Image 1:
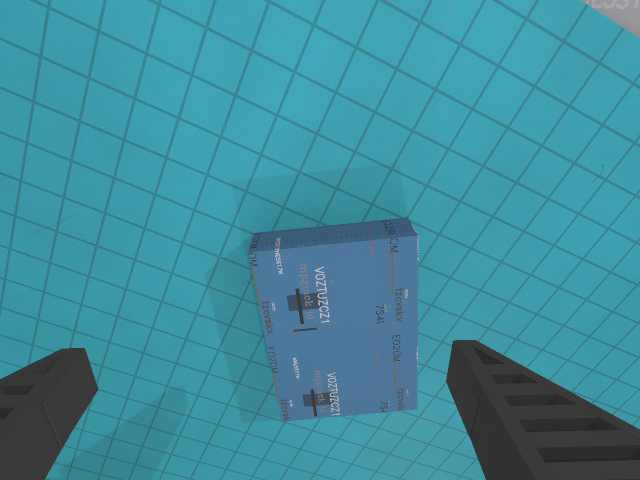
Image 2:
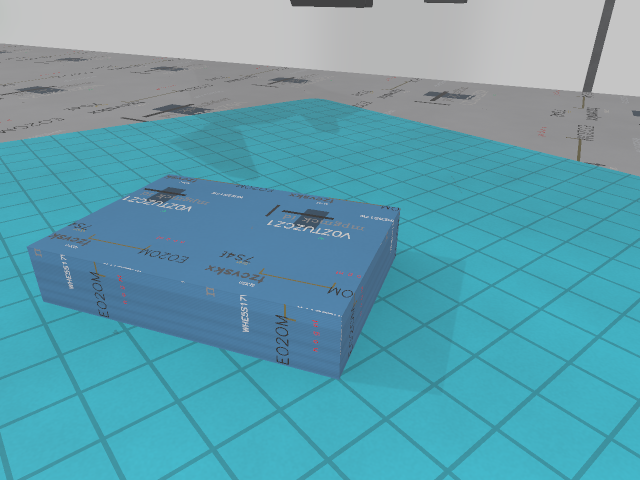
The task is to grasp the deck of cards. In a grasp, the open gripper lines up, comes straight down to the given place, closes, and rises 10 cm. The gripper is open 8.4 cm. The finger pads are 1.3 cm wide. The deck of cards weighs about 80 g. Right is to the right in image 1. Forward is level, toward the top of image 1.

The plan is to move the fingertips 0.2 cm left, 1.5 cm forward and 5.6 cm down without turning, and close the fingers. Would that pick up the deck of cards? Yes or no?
No

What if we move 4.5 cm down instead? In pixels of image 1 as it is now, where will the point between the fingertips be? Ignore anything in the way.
(283, 270)

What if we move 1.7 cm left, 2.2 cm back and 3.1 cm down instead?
(230, 351)

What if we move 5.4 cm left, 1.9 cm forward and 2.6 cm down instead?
(77, 247)

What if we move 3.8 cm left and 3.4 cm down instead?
(160, 289)
